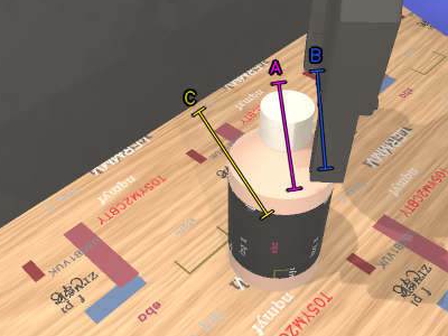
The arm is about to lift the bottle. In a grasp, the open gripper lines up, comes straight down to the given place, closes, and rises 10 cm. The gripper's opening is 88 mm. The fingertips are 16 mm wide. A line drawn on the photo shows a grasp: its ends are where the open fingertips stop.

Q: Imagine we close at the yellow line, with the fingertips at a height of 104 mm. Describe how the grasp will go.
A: The fingers miss it, and close on air.
